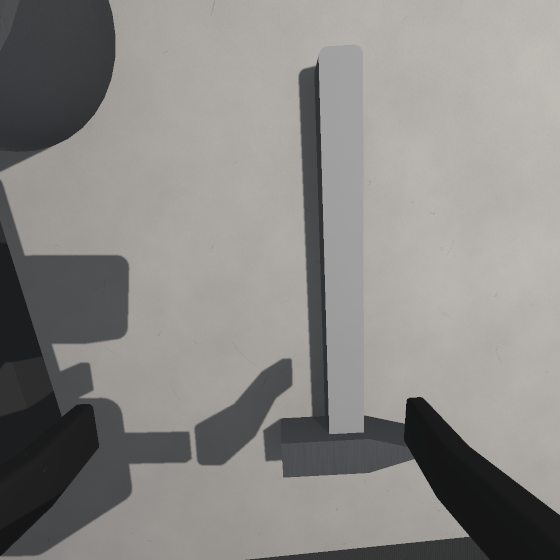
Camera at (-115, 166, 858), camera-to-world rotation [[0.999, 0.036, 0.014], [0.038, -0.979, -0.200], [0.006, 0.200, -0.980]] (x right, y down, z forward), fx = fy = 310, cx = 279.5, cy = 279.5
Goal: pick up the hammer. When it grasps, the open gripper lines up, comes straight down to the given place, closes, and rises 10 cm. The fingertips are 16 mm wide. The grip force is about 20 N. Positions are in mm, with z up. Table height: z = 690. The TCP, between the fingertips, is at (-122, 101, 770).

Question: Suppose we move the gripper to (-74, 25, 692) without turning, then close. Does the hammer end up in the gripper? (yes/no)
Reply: no
